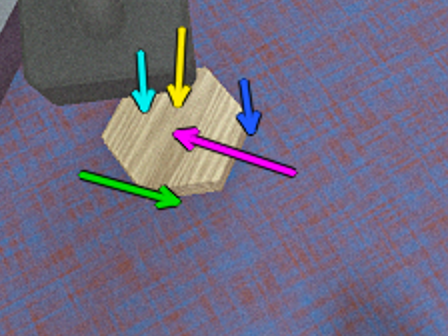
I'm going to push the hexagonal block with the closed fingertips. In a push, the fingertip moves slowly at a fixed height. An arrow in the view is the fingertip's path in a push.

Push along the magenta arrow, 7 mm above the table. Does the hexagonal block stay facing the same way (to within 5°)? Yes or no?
Yes
